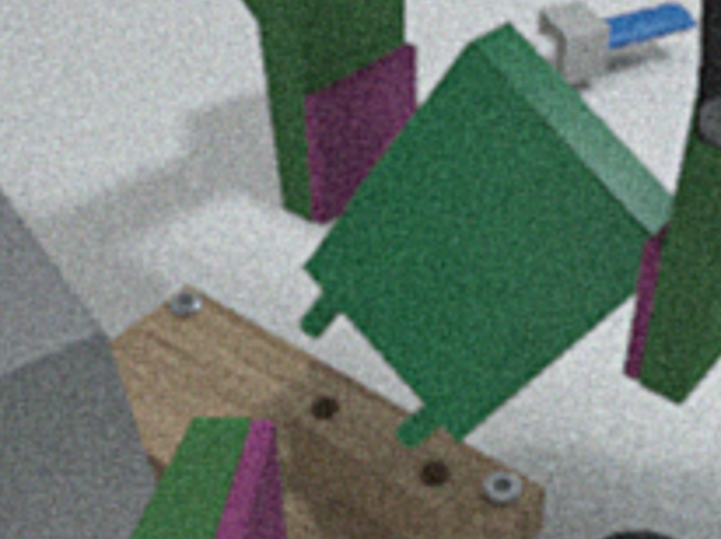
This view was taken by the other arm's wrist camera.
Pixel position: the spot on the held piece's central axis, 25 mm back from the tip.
(431, 304)
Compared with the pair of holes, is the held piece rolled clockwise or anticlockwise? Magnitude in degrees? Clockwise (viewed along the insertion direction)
0.0°
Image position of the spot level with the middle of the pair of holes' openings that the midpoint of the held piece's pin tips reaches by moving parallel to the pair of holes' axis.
(363, 422)
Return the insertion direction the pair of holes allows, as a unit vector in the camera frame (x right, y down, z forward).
[0.02, 0.74, 0.67]
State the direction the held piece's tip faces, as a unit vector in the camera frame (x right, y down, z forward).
[-0.49, 0.51, 0.71]
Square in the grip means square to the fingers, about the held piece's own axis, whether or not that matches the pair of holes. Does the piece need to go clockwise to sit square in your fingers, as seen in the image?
Yes
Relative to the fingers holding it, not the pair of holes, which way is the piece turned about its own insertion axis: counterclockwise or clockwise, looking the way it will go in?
Counterclockwise
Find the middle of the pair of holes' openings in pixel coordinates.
(377, 439)
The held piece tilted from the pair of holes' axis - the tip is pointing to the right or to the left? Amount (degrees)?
28.2° left
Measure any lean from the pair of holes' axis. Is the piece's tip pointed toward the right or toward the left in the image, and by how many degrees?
Toward the left, 28.2°
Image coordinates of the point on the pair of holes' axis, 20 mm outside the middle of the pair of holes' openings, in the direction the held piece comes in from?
(368, 354)
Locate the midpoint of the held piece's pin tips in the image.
(358, 382)
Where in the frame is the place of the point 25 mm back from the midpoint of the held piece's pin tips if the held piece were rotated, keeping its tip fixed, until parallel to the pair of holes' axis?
(345, 265)
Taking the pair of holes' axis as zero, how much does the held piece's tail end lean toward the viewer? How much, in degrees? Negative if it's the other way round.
+16.4
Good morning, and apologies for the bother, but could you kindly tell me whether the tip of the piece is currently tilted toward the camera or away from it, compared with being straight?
Away
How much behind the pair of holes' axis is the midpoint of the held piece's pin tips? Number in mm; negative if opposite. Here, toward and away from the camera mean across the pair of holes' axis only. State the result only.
+4.0
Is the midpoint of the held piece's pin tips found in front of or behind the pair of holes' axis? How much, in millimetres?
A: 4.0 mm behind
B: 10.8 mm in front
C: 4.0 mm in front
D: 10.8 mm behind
A
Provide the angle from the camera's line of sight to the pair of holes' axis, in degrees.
40.2
